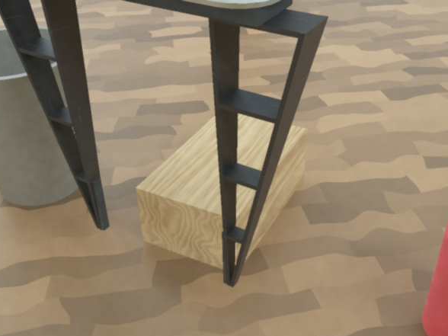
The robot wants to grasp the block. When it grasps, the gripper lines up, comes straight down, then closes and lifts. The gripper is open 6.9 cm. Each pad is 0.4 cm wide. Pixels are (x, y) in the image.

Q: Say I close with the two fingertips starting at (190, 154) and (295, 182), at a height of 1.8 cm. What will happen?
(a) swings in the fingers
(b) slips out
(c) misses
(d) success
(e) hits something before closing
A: d
